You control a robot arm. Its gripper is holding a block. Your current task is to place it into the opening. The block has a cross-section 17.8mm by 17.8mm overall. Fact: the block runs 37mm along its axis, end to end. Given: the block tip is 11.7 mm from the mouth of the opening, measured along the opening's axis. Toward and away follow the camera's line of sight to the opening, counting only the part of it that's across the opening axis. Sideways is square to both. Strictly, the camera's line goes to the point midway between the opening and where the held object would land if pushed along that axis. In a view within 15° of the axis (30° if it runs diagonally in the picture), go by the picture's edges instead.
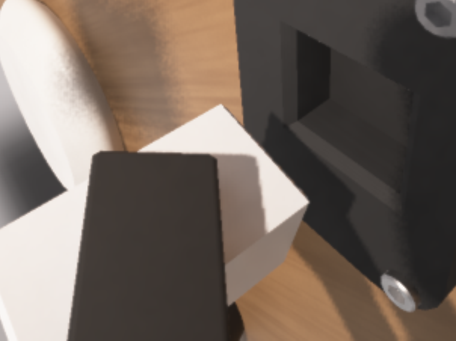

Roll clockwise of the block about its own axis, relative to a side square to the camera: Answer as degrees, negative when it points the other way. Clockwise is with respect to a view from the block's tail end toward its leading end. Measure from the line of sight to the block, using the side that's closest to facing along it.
-19

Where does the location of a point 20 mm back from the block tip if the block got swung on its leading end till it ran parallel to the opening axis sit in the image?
x=144, y=264

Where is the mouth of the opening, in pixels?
x=338, y=114

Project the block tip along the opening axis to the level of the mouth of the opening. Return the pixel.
x=310, y=139

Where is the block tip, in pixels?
x=256, y=180

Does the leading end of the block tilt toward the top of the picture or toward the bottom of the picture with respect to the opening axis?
Down

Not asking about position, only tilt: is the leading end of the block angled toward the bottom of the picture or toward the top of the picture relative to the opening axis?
Down

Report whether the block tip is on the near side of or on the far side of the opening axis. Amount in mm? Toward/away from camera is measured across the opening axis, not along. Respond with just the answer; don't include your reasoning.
Far side, 10.5 mm

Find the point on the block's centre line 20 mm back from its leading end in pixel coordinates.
x=141, y=258

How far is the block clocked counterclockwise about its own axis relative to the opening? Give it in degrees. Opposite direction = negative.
-14

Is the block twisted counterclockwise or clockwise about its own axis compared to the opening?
Clockwise

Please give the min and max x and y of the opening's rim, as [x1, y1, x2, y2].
[288, 33, 405, 201]
